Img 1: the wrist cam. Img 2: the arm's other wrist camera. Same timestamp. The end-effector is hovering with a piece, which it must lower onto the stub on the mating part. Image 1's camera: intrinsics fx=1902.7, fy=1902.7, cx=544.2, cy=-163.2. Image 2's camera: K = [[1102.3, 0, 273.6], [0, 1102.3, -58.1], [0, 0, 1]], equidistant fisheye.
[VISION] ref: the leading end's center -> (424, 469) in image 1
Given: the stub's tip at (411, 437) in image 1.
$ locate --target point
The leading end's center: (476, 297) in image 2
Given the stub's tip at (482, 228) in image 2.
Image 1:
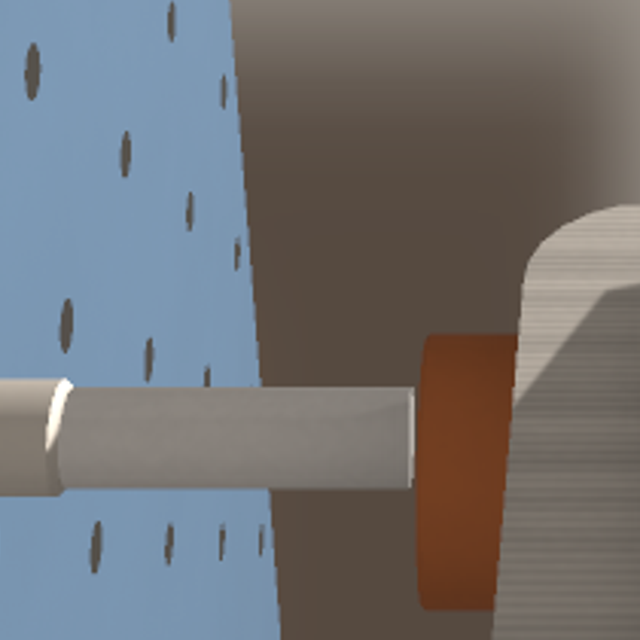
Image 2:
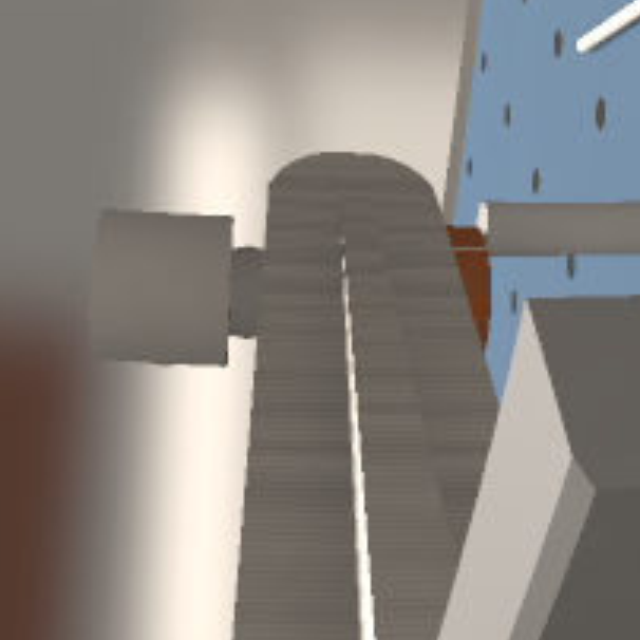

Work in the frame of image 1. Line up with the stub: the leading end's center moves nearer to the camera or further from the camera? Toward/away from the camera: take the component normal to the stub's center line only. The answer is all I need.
Further

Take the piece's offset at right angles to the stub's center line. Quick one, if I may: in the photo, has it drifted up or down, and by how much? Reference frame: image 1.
Down, 1.9 mm

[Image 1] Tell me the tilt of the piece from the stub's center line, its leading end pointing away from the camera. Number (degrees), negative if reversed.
0
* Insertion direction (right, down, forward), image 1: [-1.00, 0.00, 0.00]
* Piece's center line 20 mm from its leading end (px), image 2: (288, 294)
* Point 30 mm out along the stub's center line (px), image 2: (210, 221)
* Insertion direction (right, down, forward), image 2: [1.00, 0.05, 0.02]
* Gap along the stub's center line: 1.4 mm
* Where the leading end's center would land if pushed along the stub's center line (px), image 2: (488, 297)
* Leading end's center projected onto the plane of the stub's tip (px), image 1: (401, 469)

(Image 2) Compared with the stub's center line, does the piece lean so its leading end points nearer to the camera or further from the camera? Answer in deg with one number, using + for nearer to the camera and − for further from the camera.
0
